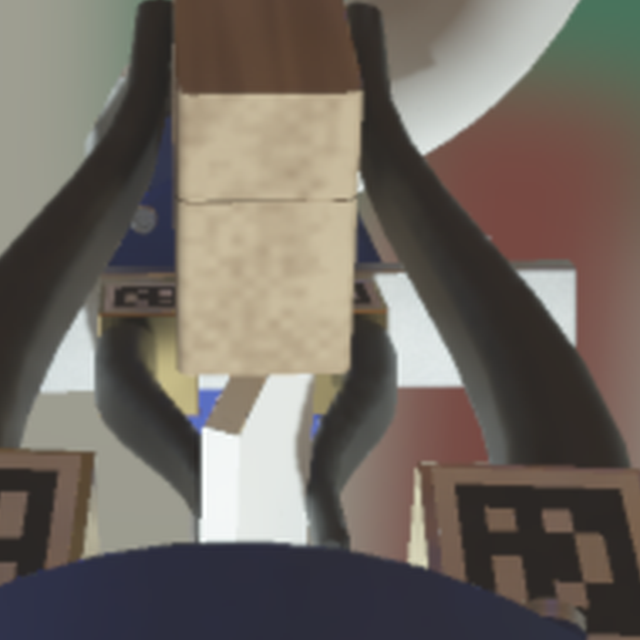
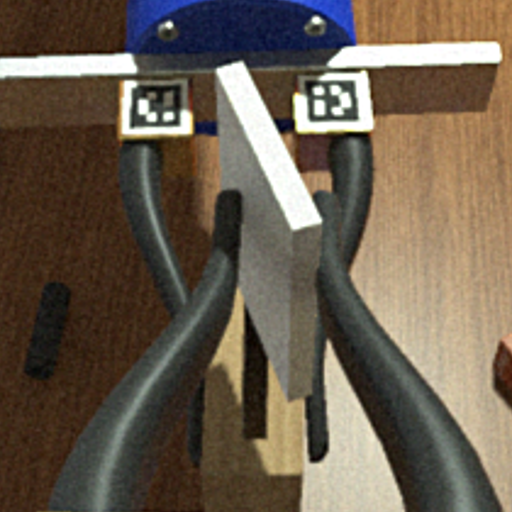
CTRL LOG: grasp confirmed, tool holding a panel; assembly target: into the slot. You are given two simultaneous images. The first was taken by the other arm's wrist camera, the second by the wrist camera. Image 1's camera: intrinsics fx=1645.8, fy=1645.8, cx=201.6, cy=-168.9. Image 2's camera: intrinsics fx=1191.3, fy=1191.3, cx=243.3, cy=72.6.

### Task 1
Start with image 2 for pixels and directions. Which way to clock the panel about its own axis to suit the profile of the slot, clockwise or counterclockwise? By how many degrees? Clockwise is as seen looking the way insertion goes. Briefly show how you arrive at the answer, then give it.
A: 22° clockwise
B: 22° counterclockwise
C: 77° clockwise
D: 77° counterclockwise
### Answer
Across its tip, its midline runs from [254, 325] to [277, 317]
Matched to the slot, that would run from [253, 321] to [278, 321]
So it's rolled about 22° counterclockwise
=> A
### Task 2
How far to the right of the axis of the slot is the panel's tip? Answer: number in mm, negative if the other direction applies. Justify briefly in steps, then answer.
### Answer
Tip at [266, 321], slot at [255, 357]
Gap along the axis ≈ 15.1 mm
Pushed straight in, it lands at [265, 362]
Its miss has a component of 10.1 px right
Scale that way ≈ 5.37 px/mm
Offset = 10.1 / 5.37 = 1.9 mm
=> 1.9
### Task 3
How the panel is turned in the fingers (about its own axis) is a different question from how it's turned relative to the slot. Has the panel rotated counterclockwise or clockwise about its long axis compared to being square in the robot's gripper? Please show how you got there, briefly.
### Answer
Across its tip, its midline runs from [254, 325] to [277, 317]
Square in the fingers, that would run from [253, 321] to [278, 321]
So it's rolled about 22° counterclockwise
=> Counterclockwise
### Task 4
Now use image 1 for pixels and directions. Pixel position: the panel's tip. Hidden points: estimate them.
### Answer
[265, 342]
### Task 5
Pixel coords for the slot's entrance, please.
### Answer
[252, 244]
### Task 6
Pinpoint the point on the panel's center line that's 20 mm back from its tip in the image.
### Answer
[260, 471]
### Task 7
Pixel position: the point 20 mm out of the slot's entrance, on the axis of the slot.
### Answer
[249, 381]
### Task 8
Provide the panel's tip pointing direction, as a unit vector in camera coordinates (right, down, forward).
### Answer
[0.01, -0.92, -0.38]
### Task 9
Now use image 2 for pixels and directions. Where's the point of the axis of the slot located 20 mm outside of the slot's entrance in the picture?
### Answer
[255, 302]
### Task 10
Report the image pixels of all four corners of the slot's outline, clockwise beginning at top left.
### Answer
[244, 283], [269, 283], [266, 439], [239, 439]
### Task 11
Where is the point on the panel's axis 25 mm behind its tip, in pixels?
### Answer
[265, 243]
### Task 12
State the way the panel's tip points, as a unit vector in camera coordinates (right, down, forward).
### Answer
[0.02, 0.66, 0.75]
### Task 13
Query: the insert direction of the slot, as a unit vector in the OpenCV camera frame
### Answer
[0.00, 0.66, 0.75]
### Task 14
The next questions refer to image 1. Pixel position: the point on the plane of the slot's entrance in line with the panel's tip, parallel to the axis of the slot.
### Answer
[267, 238]
